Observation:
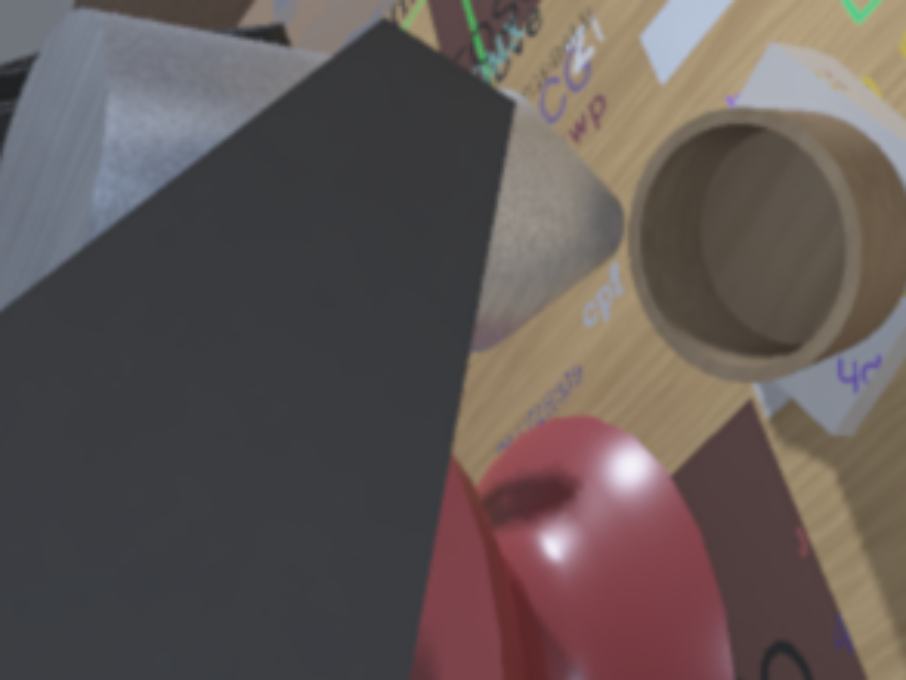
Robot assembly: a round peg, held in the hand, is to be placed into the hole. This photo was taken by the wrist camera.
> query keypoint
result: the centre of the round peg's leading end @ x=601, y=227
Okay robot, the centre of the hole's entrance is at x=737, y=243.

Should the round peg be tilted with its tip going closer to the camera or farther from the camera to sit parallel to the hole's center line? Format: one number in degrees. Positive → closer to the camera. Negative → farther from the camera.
-11
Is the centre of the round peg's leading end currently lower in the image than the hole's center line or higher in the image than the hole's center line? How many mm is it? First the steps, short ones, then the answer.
Tip at x=601, y=227, hole at x=737, y=243
Gap along the axis ≈ 22.8 mm
Pushed straight in, it lands at x=699, y=215
Its miss has a component of 32.8 px up in the image
Scale that way ≈ 7.0 px/mm
Offset = 32.8 / 7.0 = 4.7 mm
Answer: Higher, 4.7 mm
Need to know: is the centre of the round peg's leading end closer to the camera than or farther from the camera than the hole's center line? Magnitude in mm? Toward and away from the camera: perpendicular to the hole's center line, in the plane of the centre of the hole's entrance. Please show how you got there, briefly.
Tip at x=601, y=227, hole at x=737, y=243
Gap along the axis ≈ 22.8 mm
Pushed straight in, it lands at x=699, y=215
Its miss has a component of 33.5 px farther from the camera
Scale that way ≈ 5.87 px/mm
Offset = 33.5 / 5.87 = 5.7 mm
Answer: Farther, 5.7 mm
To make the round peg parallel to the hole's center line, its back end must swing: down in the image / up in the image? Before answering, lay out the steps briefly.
Tip at x=601, y=227
50 mm back along its center line: x=168, y=192
If it were straight, that would be at x=222, y=272
The difference has a component of 92.1 px up in the image
At about 11.61 px/mm, that's 92.1 / 11.61 = 7.9 mm
Its back end leans asin(7.9 / 50) = 9° that way, so its tip points down in the image
Answer: Down
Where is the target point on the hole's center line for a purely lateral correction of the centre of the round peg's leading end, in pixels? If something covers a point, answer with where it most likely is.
x=642, y=259
